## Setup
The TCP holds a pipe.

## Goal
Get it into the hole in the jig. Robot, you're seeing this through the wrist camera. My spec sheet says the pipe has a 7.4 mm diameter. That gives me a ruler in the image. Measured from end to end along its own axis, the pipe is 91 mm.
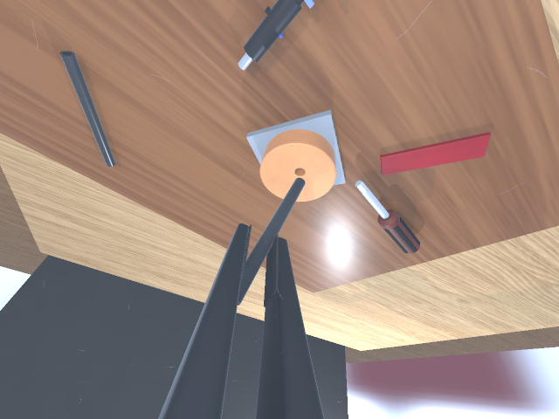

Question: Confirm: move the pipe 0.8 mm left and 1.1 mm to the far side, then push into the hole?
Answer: Not yet. Swing the pipe's rear end 15° right and 7° to the far side, pivoting on its tip. Then make that move, and slide it straight in.
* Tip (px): (300,182)
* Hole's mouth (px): (299,172)
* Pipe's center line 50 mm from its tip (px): (271,232)
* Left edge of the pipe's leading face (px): (294,181)
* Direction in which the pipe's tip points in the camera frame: [0.37, -0.62, 0.70]
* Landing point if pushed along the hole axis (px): (301,171)
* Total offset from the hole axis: 1.3 mm
